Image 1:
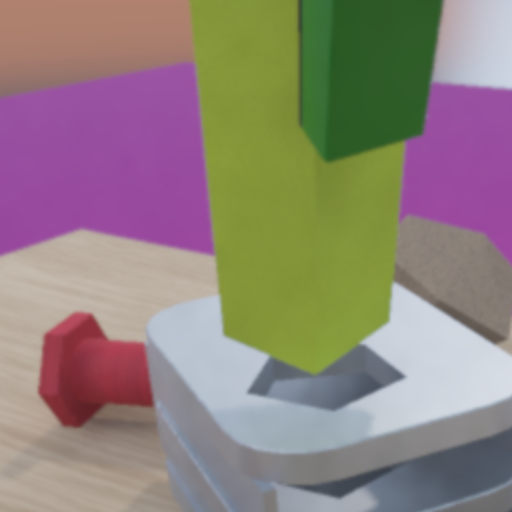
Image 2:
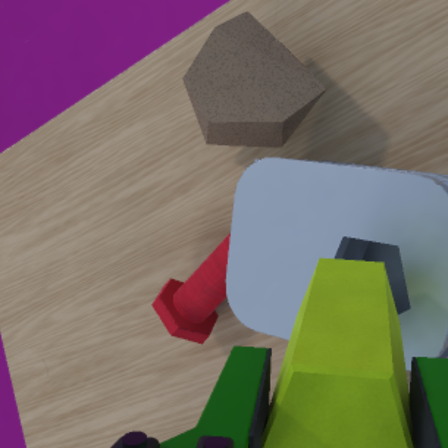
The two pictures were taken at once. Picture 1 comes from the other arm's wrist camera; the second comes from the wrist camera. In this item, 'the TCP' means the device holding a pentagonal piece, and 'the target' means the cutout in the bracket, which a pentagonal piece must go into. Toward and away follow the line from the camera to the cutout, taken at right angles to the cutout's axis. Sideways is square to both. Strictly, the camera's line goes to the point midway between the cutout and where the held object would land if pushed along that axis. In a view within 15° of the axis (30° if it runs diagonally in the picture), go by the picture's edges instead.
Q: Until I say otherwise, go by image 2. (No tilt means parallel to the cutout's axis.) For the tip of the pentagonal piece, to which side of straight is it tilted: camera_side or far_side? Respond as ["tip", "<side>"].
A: ["tip", "far_side"]
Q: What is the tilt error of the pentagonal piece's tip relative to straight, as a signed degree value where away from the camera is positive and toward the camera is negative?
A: +19°
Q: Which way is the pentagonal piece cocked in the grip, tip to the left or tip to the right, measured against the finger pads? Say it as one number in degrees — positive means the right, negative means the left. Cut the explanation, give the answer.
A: +3
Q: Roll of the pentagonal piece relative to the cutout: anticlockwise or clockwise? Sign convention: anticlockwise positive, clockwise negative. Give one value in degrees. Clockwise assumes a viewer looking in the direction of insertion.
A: +1
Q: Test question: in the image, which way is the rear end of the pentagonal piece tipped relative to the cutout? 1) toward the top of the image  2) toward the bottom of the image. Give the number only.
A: 2
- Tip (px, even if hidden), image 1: [304, 313]
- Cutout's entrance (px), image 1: [325, 374]
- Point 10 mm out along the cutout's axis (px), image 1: [322, 334]
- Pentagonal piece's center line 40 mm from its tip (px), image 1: [303, 170]
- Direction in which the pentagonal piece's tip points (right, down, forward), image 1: [-0.08, 0.63, 0.77]
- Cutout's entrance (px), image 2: [366, 282]
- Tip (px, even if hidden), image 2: [349, 301]
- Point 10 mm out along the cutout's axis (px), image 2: [354, 286]
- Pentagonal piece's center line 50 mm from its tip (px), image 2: [344, 361]
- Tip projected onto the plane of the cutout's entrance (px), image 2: [368, 294]
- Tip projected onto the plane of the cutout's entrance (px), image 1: [309, 380]
